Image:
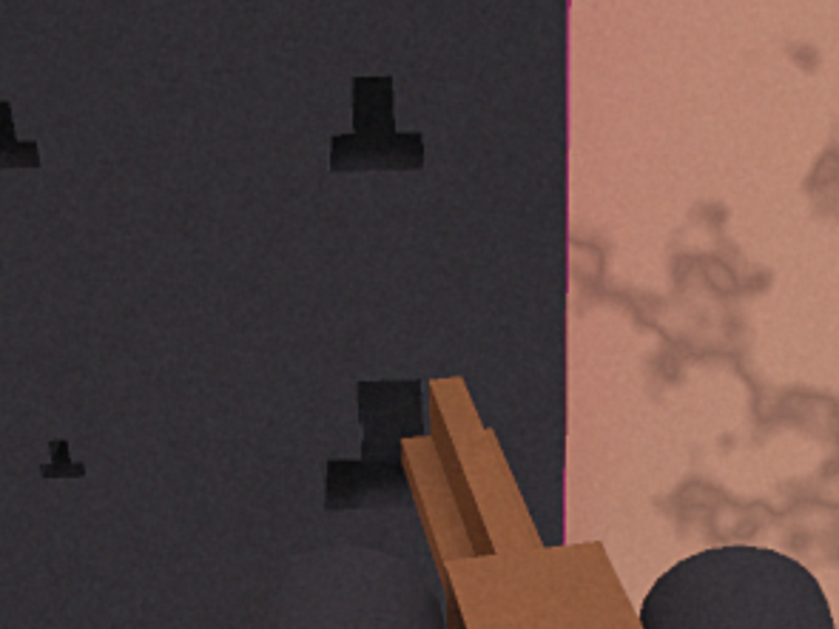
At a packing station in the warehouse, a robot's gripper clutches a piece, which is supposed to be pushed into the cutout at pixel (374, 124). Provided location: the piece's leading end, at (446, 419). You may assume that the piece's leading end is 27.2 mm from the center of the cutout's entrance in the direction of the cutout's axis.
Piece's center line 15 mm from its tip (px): (482, 512)
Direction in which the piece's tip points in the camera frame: [-0.23, -0.55, 0.80]
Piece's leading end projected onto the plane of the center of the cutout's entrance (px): (437, 289)
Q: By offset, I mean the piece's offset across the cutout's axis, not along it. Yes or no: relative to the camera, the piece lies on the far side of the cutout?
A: Yes
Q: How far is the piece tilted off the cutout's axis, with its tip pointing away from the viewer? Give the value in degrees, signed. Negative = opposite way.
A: -1
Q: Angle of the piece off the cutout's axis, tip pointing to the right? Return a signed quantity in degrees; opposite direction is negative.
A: -9
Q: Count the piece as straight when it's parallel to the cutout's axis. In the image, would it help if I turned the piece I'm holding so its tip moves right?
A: Yes
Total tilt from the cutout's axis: 9°
